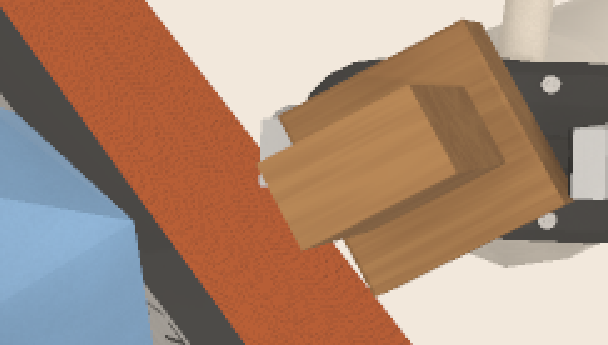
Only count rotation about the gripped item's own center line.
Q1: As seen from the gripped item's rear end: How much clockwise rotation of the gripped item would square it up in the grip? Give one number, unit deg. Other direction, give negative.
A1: -30
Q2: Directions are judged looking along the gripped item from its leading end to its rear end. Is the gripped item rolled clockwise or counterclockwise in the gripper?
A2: Counterclockwise
